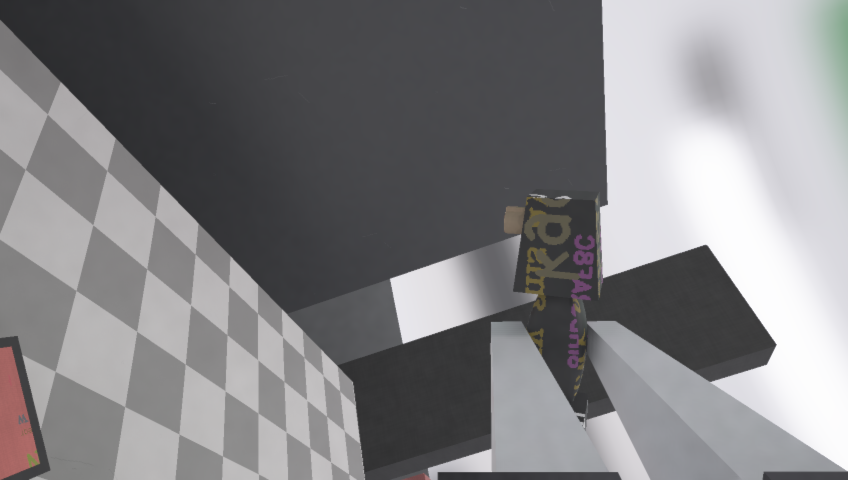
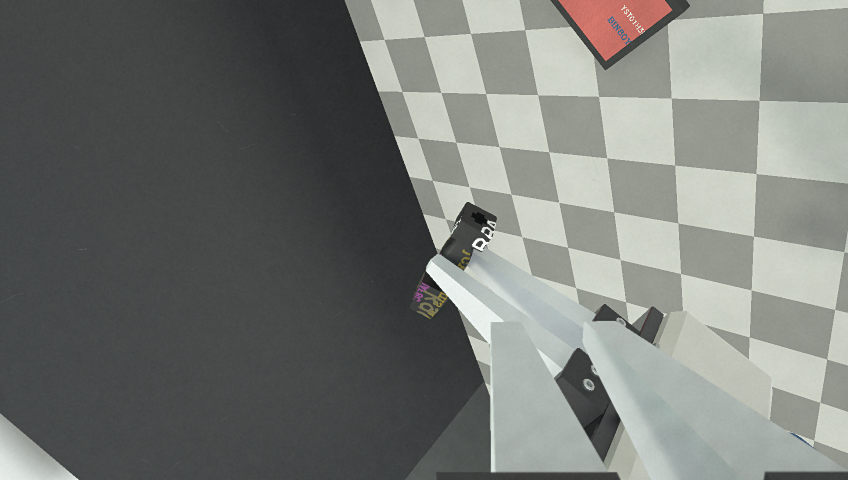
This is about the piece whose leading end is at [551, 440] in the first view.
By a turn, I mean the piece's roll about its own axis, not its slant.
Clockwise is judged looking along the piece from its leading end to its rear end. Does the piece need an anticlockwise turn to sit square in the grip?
no
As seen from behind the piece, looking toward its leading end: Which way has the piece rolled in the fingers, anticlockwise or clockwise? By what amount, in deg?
clockwise, 20°
